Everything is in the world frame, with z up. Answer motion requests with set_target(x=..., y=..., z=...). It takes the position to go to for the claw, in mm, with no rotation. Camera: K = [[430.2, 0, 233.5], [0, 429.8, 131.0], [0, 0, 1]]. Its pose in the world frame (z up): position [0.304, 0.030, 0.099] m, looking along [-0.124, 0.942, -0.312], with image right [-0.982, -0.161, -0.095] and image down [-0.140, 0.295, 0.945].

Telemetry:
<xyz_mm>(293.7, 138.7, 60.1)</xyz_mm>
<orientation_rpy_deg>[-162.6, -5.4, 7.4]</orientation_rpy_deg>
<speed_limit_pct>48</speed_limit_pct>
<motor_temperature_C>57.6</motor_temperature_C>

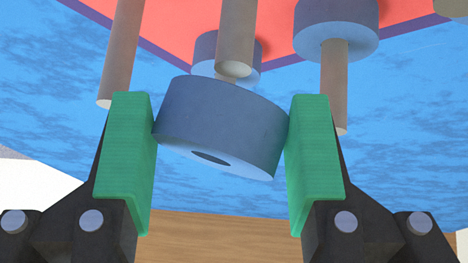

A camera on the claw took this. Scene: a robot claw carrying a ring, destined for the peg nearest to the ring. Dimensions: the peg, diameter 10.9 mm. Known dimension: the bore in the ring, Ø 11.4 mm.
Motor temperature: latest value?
57.6 C

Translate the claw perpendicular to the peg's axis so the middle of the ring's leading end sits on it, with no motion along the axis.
set_target(x=294.0, y=140.2, z=60.1)
